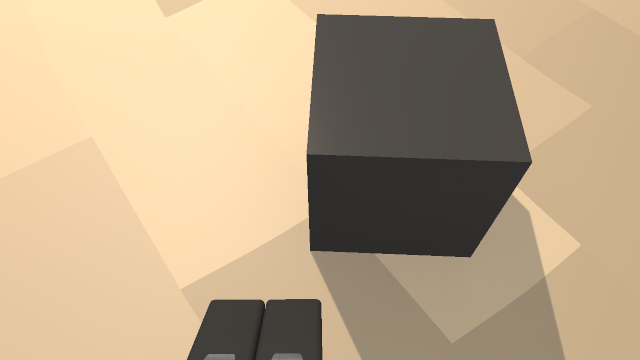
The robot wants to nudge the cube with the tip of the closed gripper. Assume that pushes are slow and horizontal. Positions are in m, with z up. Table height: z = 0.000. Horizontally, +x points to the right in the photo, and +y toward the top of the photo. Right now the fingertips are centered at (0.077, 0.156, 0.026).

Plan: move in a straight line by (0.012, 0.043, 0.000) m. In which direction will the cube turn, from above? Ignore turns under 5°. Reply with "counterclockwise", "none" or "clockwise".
clockwise
